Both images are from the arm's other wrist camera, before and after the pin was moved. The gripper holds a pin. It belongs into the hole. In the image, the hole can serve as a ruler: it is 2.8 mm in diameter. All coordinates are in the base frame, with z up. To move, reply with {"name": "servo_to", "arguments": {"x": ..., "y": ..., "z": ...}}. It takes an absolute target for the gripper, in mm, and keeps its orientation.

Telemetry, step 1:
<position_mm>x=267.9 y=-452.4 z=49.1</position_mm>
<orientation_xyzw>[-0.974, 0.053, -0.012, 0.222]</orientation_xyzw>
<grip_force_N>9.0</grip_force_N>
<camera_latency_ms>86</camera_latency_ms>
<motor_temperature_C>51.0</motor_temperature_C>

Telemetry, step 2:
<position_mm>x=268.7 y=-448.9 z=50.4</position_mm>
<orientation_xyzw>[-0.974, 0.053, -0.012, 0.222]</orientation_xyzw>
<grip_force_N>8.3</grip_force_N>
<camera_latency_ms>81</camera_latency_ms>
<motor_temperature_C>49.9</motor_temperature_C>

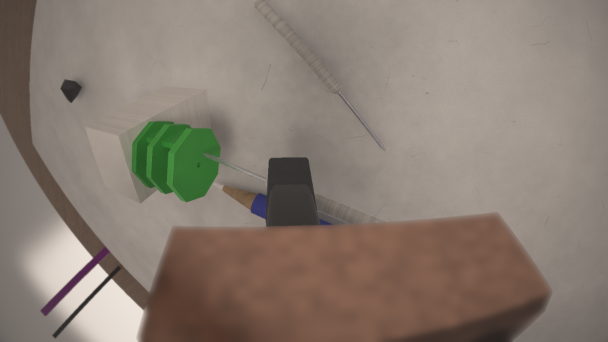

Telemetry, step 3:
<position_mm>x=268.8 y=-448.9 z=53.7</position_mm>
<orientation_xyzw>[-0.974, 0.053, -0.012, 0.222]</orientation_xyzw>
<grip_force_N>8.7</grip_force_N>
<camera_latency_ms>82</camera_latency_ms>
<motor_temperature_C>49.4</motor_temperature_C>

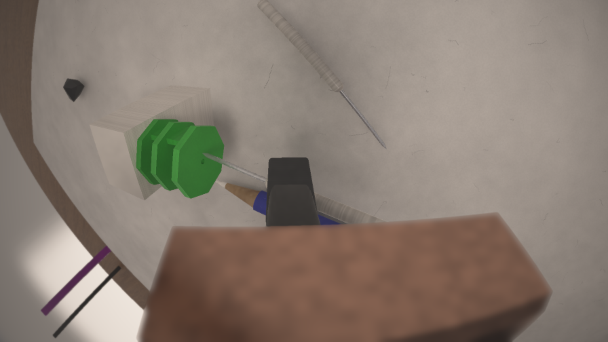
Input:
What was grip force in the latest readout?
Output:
8.7 N
